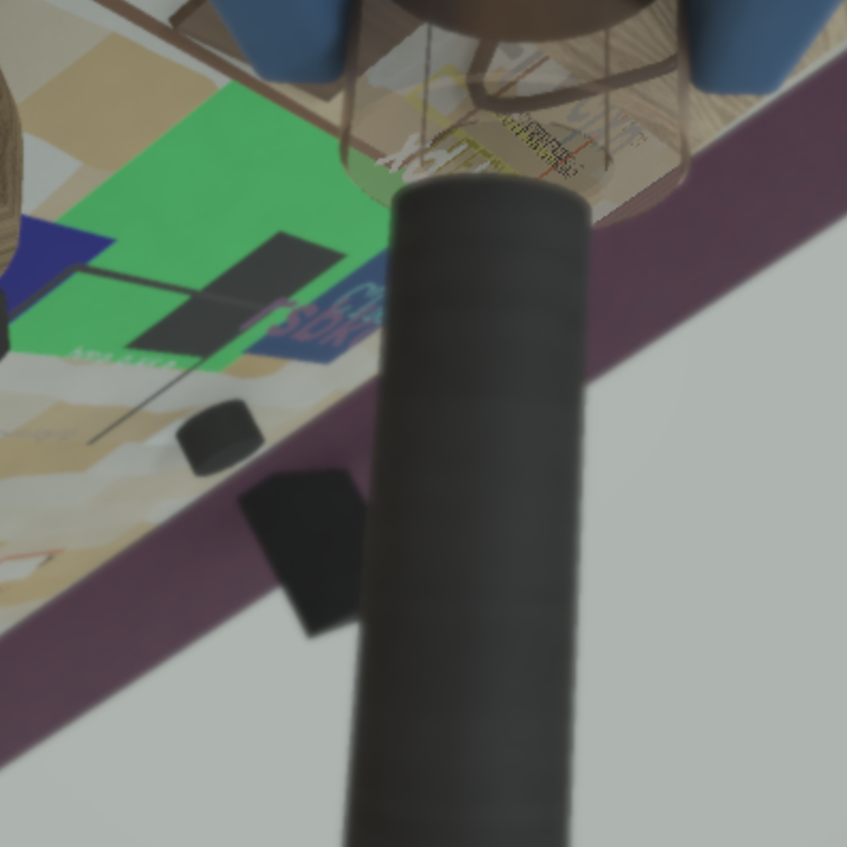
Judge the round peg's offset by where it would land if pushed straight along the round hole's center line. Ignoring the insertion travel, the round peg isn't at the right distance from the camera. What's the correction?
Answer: Move it farther from the camera.

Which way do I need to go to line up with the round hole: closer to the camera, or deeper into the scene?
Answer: Deeper into the scene.

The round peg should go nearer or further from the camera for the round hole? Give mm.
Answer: Further, 4.9 mm.

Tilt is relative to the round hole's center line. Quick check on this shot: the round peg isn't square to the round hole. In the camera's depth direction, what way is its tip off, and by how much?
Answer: Toward the camera, 5°

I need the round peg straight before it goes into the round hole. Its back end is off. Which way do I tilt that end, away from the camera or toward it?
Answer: Toward the camera.

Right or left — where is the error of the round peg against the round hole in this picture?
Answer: Left

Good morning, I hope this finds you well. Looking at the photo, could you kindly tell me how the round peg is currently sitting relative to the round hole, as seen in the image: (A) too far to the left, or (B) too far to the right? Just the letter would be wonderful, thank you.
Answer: A

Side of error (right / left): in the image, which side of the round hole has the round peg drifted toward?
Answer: Left
